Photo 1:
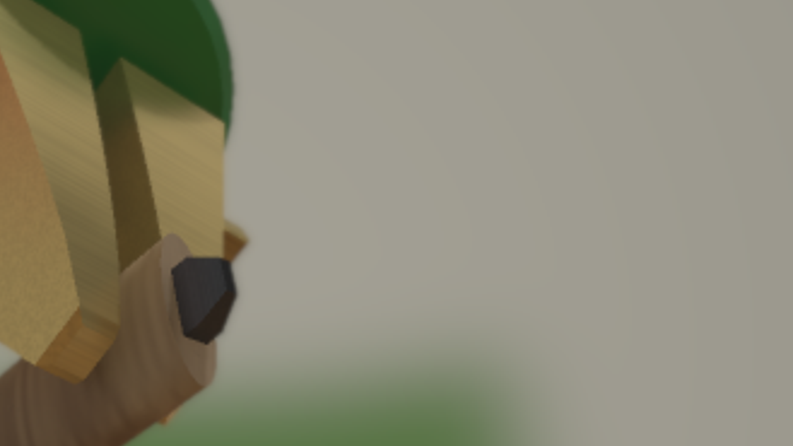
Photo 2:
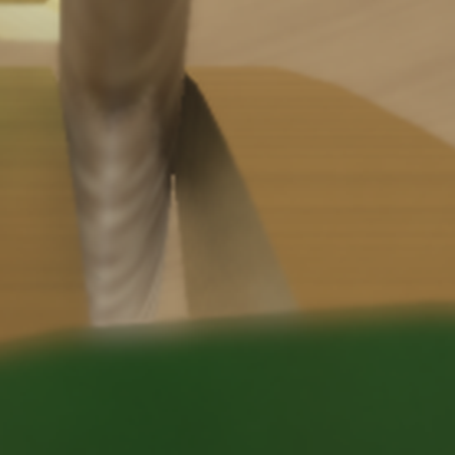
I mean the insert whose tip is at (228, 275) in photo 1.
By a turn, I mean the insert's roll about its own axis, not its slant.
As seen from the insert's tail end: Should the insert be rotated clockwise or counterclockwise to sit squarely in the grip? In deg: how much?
counterclockwise, 9.0 degrees
